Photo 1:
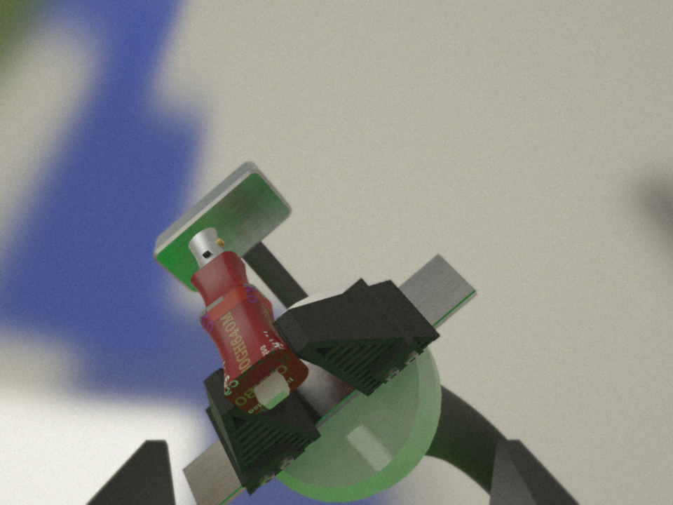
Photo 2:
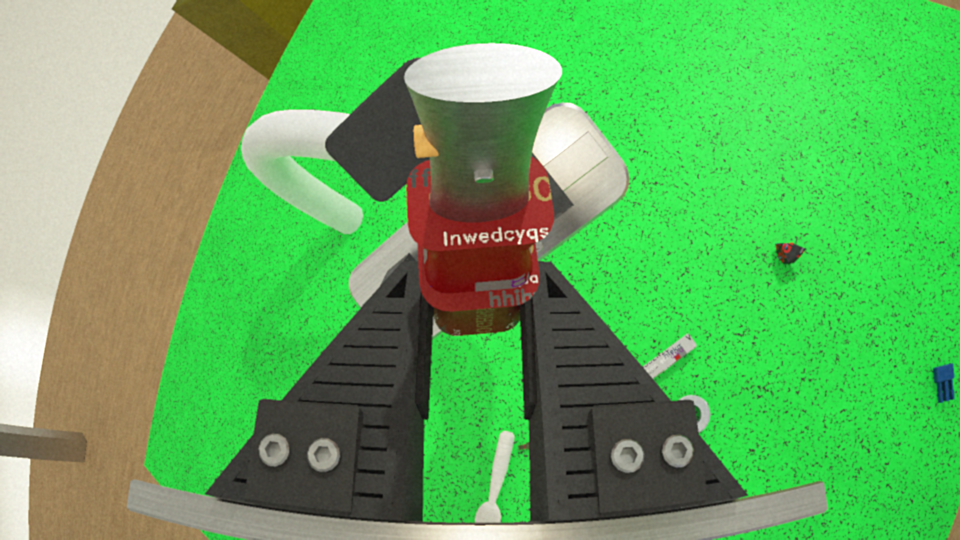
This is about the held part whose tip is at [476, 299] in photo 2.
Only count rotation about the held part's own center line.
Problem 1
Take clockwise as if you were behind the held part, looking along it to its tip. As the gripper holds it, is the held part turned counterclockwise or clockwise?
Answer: Counterclockwise
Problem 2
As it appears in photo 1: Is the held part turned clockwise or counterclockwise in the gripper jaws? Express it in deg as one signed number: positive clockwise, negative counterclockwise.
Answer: 5
